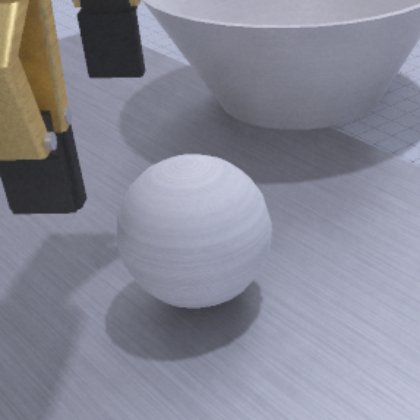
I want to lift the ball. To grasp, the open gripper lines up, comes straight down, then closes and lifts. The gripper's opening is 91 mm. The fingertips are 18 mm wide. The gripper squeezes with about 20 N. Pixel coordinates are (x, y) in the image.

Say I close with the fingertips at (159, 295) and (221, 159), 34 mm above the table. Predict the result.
It's held firmly, and lifts cleanly.
